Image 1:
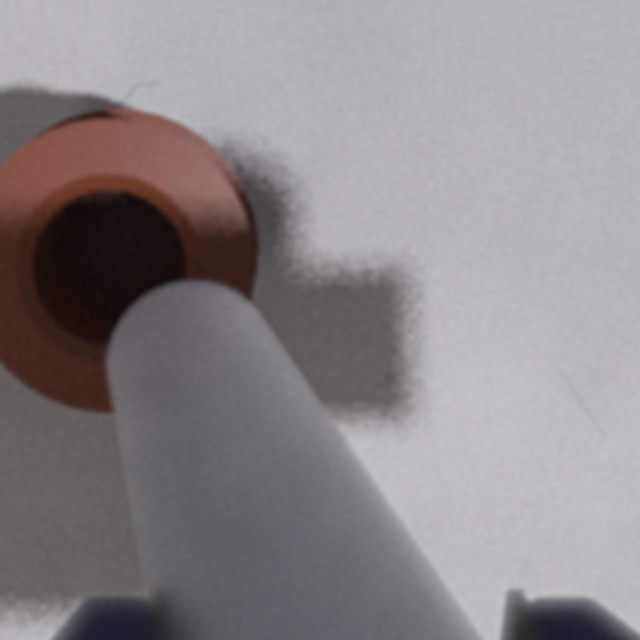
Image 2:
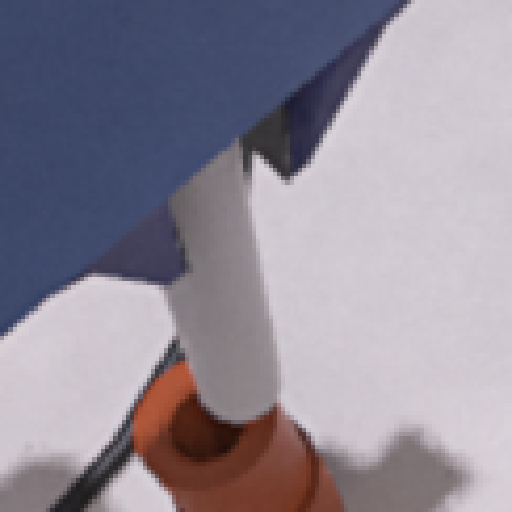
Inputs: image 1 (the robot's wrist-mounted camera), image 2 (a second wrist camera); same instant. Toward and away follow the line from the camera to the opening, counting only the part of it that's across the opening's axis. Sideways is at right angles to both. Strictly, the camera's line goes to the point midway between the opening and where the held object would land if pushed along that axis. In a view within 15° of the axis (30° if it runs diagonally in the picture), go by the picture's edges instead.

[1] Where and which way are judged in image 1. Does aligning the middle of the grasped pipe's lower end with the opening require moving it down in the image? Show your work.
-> Leading end at [191, 364], opening at [109, 270]
Gap along the axis ≈ 12.7 mm
Pushed straight in, it lands at [189, 344]
Its miss has a component of 74.8 px down in the image
Scale that way ≈ 10.93 px/mm
Offset = 74.8 / 10.93 = 6.8 mm
Answer: No
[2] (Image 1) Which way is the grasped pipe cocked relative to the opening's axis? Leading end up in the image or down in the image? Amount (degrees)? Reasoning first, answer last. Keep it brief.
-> Leading end at [191, 364]
30 mm back along its center line: [243, 491]
If it were straight, that would be at [198, 435]
The difference has a component of 57.2 px down in the image
At about 15.86 px/mm, that's 57.2 / 15.86 = 3.6 mm
Its tail end leans asin(3.6 / 30) = 7° that way, so its leading end points up in the image
Answer: 7 deg up
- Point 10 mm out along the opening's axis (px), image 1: [103, 279]
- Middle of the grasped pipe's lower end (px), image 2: [240, 382]
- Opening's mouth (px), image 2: [205, 420]
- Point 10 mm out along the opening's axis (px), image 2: [187, 395]
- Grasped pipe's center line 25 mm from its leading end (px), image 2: [219, 304]
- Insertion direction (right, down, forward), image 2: [0.19, 0.49, 0.85]
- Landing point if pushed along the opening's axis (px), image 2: [260, 415]
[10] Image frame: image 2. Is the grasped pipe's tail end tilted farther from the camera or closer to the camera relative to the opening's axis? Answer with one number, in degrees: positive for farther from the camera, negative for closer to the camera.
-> -6
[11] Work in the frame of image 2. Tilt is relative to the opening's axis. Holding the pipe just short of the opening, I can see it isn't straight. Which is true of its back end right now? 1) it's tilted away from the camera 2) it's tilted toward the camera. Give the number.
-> 2
